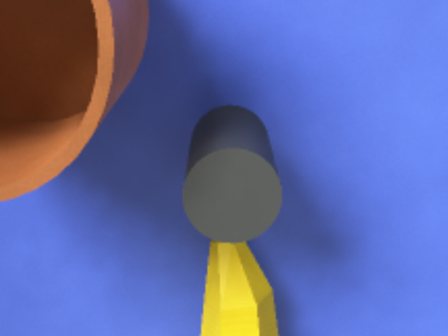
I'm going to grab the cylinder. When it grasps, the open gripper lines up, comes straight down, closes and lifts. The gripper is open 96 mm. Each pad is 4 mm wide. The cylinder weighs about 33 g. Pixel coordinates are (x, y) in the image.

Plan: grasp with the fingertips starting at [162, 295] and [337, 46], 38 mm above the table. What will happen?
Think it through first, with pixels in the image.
Way in: clear.
The fingers overlap it by 19 mm from their tips.
Width at the pads: 27 mm
Once gripped, the pads press on it about 10° from head-on.
Weight: about 33 g
Center of mass: [230, 168], 4 mm horizontally from the middle of where it's gripped
The pads can hold that.
Answer: It's held firmly, and lifts cleanly.
